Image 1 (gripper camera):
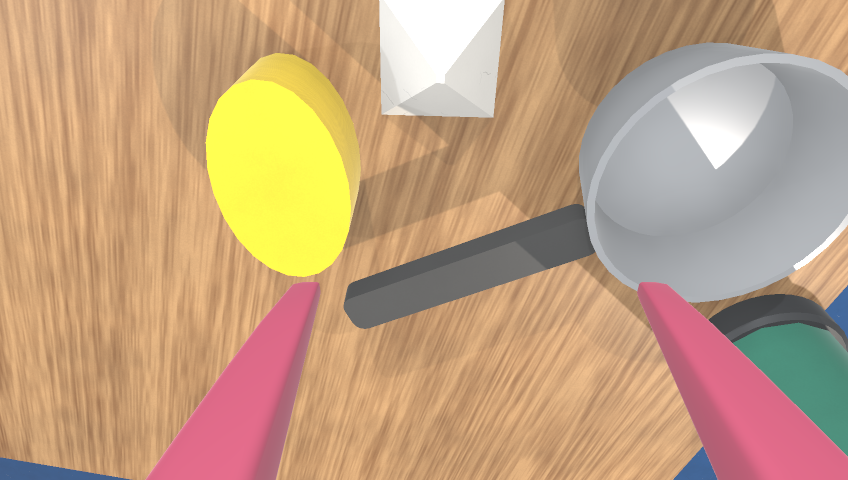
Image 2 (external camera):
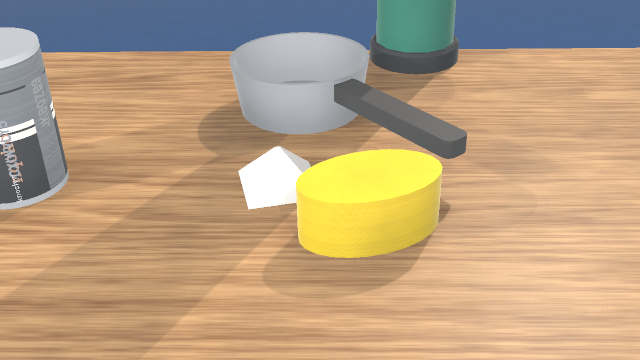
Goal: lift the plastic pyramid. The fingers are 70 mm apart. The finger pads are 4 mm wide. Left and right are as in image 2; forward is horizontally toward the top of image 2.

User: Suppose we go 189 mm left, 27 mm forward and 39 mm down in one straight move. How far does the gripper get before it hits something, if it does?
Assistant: All the way
